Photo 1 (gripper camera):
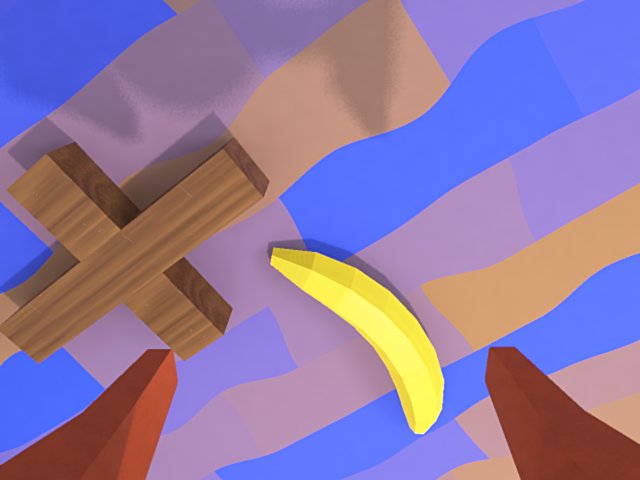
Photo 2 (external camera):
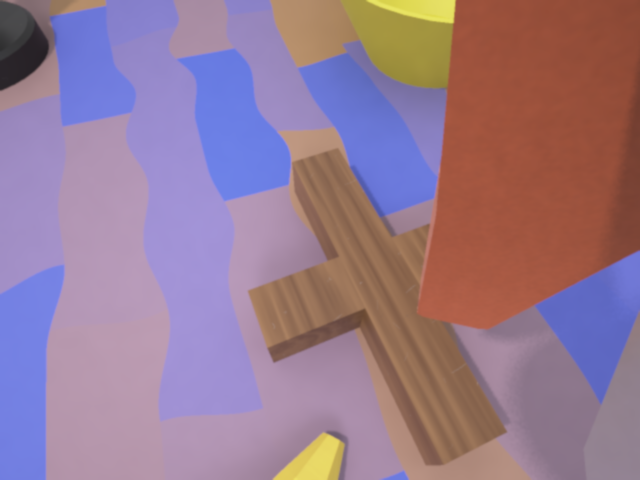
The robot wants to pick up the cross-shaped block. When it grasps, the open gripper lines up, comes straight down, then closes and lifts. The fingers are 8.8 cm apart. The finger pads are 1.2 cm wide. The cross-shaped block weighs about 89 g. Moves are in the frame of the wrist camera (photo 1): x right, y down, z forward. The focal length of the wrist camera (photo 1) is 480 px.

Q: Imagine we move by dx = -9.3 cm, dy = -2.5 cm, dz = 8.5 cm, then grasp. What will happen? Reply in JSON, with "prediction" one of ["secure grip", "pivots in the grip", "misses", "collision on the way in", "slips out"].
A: {"prediction": "secure grip"}
